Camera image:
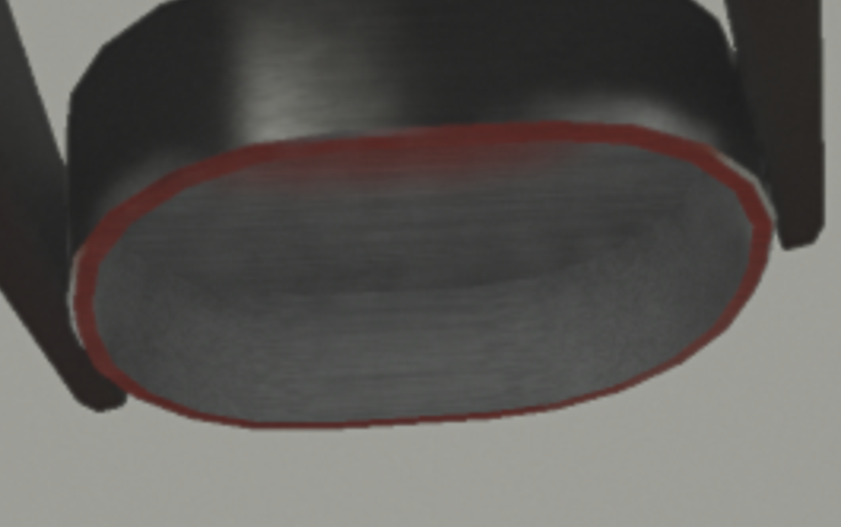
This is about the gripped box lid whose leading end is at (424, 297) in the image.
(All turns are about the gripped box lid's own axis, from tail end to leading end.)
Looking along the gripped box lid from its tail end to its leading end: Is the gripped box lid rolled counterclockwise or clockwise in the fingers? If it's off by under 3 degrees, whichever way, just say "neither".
Counterclockwise

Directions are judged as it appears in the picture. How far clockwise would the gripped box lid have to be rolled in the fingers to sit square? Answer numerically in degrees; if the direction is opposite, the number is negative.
-18

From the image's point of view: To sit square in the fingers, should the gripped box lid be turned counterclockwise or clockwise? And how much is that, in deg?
Counterclockwise, 18 degrees

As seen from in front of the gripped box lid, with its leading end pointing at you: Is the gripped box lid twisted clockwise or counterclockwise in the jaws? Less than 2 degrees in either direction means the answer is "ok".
Clockwise
